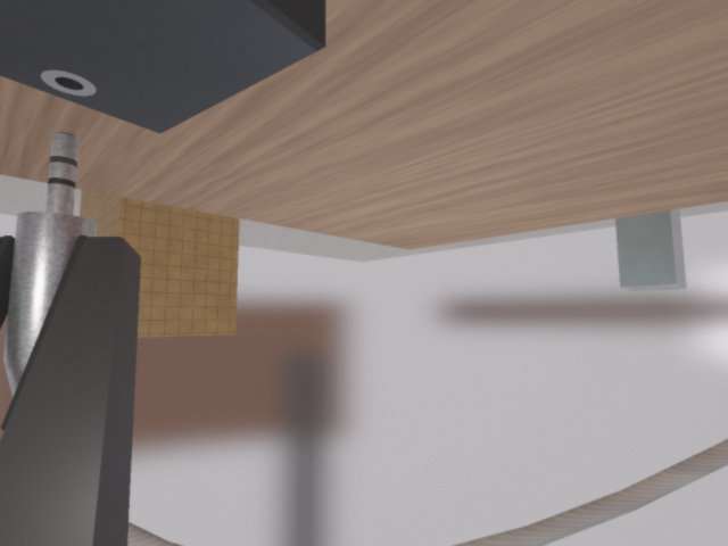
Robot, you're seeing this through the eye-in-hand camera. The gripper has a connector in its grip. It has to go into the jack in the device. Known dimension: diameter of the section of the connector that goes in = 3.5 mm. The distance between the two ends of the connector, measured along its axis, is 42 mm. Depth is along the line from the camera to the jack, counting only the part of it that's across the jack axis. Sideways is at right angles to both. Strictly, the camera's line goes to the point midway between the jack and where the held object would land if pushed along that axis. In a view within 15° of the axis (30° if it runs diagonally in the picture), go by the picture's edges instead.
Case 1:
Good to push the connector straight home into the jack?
Yes. It's lined up and straight, so guide it straight in.
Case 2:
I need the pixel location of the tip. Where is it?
[66, 135]
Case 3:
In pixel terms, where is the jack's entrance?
[69, 83]
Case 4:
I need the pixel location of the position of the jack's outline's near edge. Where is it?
[69, 78]
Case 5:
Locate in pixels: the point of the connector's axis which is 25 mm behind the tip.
[53, 289]
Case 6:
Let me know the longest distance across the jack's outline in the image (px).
30 px
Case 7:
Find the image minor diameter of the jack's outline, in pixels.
11 px
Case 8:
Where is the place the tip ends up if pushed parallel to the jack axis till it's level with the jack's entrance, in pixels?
[70, 83]
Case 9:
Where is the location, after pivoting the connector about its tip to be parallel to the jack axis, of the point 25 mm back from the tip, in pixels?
[53, 289]
